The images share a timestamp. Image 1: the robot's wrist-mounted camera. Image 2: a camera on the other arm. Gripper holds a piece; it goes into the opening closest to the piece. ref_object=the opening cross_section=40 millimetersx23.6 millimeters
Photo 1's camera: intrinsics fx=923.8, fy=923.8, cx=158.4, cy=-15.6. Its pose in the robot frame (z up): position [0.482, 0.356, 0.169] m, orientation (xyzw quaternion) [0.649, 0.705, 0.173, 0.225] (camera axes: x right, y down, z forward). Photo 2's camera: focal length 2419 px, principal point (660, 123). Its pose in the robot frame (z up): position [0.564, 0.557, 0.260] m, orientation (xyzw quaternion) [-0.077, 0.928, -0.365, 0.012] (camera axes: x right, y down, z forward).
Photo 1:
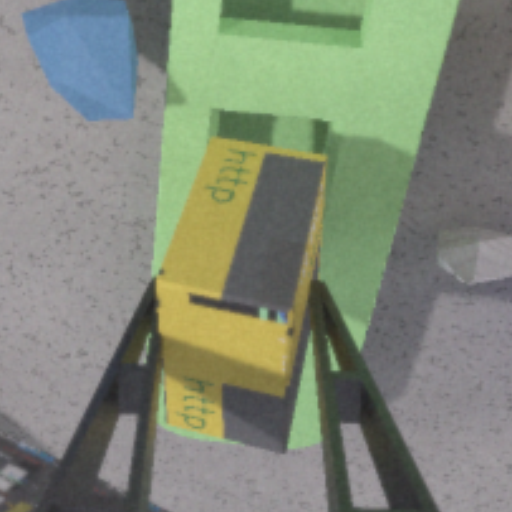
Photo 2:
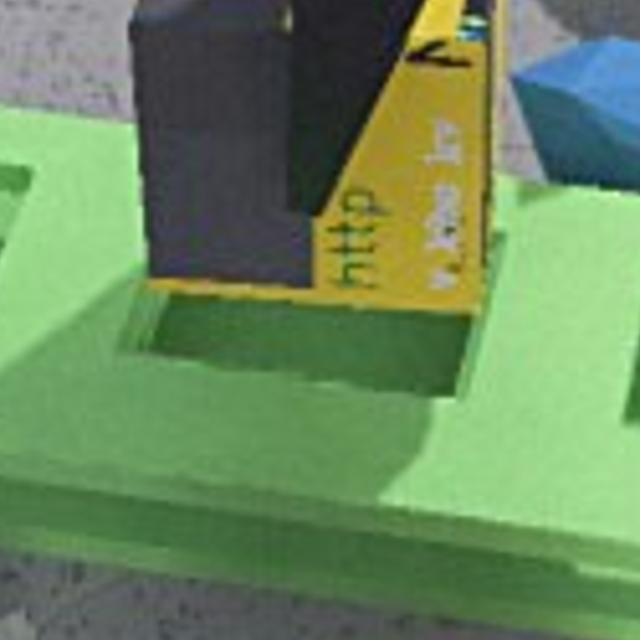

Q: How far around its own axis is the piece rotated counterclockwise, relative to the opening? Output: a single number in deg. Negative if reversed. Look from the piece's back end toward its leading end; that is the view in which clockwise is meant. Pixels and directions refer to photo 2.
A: 6
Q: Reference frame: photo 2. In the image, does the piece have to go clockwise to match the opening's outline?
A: Yes.
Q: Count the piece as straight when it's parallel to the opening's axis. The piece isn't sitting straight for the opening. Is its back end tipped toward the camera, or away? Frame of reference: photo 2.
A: Away
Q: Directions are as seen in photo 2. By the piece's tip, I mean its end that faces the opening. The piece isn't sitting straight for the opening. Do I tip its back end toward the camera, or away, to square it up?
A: Toward
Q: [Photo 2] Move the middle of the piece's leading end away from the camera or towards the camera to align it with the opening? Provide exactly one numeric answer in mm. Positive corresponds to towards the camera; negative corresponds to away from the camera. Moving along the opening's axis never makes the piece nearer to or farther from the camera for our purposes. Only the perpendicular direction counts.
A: -0.8
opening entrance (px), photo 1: (265, 191)
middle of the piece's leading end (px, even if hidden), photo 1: (267, 216)
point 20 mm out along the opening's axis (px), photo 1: (265, 264)
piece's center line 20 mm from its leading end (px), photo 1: (246, 290)
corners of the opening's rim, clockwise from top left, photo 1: (219, 116), (334, 128), (306, 259), (204, 248)
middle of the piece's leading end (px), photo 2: (328, 246)
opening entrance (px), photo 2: (316, 290)
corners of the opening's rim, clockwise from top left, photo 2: (188, 198), (491, 241), (452, 388), (133, 342)
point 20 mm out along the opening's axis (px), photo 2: (304, 184)
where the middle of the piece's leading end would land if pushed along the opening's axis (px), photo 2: (333, 293)
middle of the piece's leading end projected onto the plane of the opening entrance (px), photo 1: (267, 184)
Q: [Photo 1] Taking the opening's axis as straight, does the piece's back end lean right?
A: no
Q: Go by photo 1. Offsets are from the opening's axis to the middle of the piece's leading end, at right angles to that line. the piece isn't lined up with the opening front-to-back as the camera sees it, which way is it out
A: forward, toward the camera
